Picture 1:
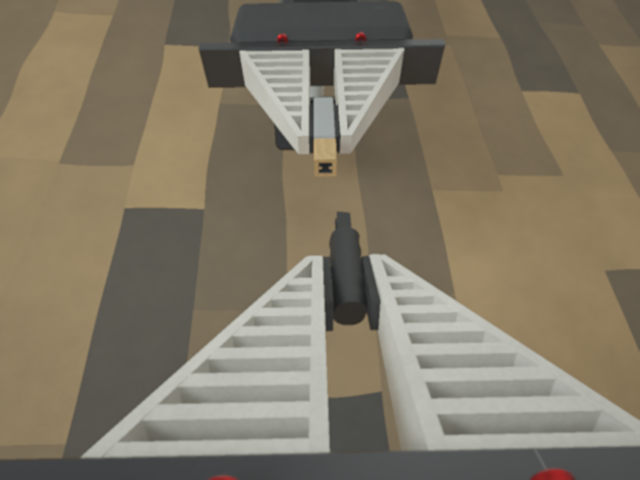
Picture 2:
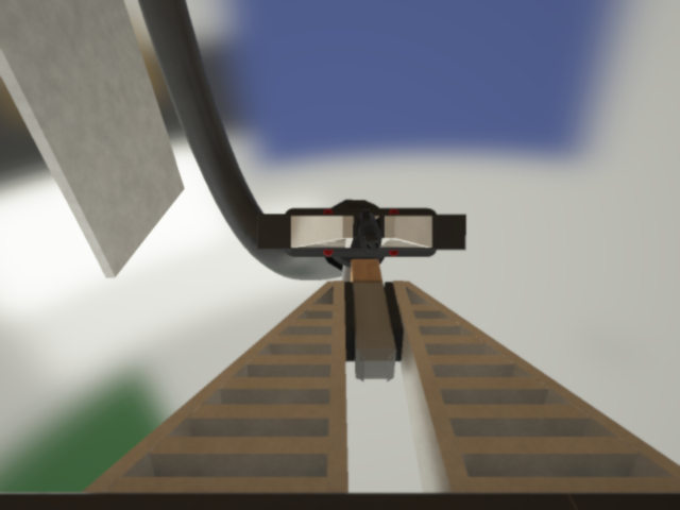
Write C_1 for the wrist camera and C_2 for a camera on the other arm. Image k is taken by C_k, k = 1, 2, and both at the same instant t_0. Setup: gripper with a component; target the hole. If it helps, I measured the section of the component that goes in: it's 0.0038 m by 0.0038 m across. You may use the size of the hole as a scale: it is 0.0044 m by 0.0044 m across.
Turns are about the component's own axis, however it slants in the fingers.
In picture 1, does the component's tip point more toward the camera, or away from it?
Away
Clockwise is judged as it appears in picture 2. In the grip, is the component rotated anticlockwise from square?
Yes
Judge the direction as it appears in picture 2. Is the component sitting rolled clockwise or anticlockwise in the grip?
Anticlockwise
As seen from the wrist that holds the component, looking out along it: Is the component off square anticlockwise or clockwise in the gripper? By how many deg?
Clockwise, 9°
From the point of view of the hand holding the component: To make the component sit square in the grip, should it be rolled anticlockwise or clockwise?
Anticlockwise
